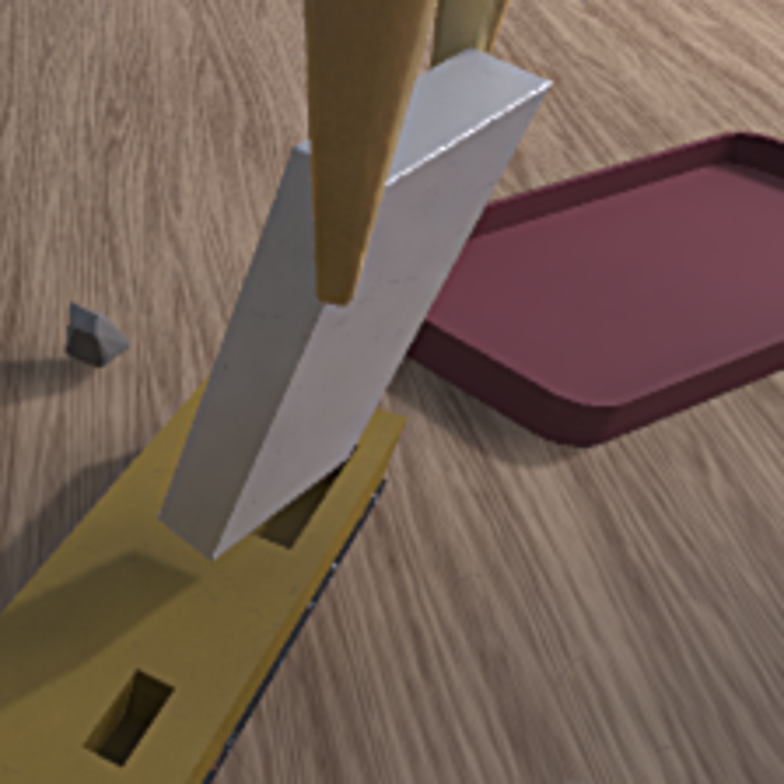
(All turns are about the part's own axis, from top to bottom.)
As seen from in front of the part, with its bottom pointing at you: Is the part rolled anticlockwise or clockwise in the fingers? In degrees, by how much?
anticlockwise, 15°

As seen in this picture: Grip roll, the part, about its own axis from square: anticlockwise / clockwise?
clockwise

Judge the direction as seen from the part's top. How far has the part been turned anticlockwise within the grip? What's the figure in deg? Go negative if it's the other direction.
-15

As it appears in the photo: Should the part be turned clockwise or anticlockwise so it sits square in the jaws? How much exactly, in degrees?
anticlockwise, 15°
